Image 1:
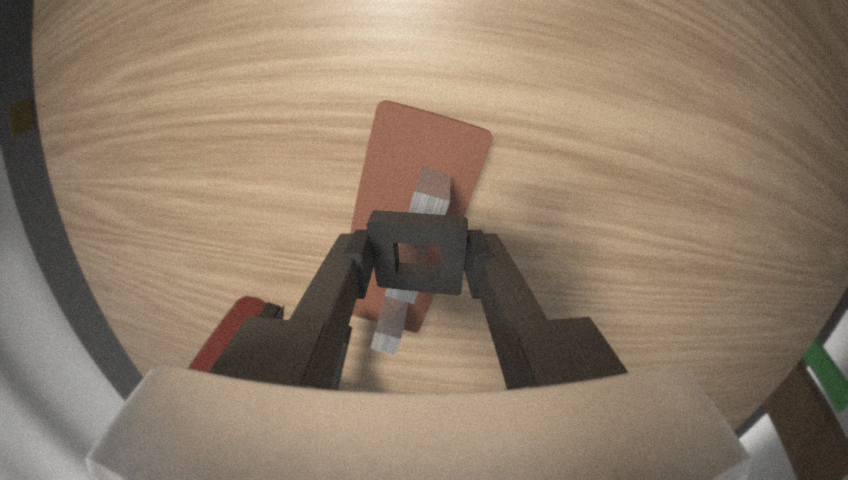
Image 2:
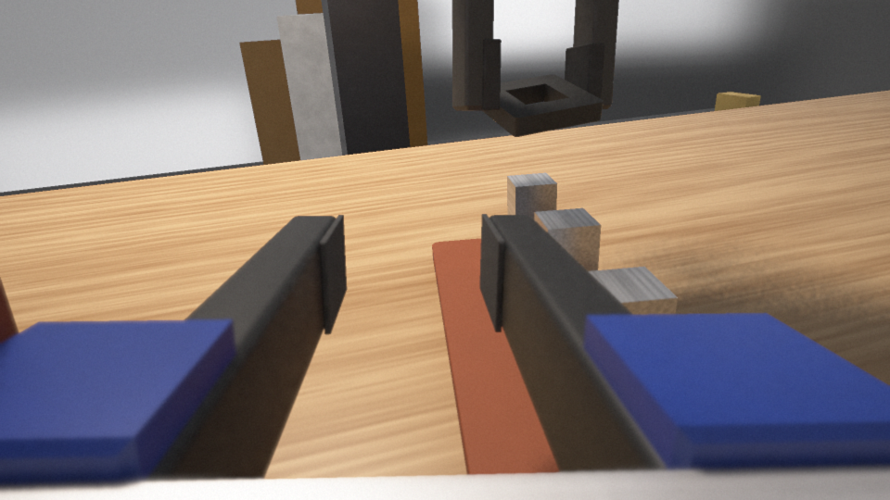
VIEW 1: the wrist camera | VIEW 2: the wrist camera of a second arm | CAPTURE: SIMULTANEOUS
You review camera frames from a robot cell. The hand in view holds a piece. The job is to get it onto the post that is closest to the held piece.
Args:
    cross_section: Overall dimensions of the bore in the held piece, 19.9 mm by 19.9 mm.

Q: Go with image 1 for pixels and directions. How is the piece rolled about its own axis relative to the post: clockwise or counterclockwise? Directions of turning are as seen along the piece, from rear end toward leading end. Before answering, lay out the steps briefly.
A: Across its leading end, its midline runs from (376, 245) to (465, 252)
Matched to the post, that would run from (376, 236) to (462, 261)
So it's rolled about 15° counterclockwise
Answer: counterclockwise

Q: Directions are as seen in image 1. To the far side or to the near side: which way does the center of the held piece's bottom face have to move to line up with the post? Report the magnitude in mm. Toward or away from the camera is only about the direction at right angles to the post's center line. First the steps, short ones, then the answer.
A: Image 1: leading end at (420, 248), post at (427, 212)
Image 2: leading end at (535, 112), post at (531, 179)
Let g be the gap along the axis, d the offset away from image 1's camera, and s the offset to the right in image 1
s ≈ 0.0 mm
In image 1 it looks 16.7 mm out along the axis: 0.42 g + 0.91 d = 16.7
In image 2 it looks 29.0 mm out along the axis: 0.96 g - 0.26 d + 0.09 s = 29.0
Solving: g = 31.3 mm, d = 3.9 mm
Answer: near side, 3.9 mm

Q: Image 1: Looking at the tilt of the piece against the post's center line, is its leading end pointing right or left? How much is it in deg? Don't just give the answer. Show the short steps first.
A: Leading end at (420, 248)
10 mm back along its center line: (416, 264)
If it were straight, that would be at (417, 261)
The difference has a component of 0.5 px left
At about 2.36 px/mm, that's 0.5 / 2.36 = 0.2 mm
Its rear end leans asin(0.2 / 10) = 1° that way, so its leading end points right
Answer: right, 1°

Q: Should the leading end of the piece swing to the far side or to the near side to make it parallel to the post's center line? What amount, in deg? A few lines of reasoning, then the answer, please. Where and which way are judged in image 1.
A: If it were straight, the piece would be seen about 31° from end-on
It's seen about 44° from end-on
Its rear end leans 44 - 31 = 13° to the far side, so its leading end points to the near side
Answer: far side, 13°

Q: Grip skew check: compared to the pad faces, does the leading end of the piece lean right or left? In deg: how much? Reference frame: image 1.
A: right, 9°
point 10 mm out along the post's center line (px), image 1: (425, 220)
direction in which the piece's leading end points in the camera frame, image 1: [0.15, -0.67, 0.73]
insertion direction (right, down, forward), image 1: [0.10, -0.50, 0.86]
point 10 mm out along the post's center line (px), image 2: (531, 158)
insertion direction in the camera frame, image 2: [0.06, 0.92, 0.39]
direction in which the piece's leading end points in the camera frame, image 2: [0.05, 0.81, 0.58]
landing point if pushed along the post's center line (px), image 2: (534, 181)
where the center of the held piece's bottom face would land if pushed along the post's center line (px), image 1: (425, 218)
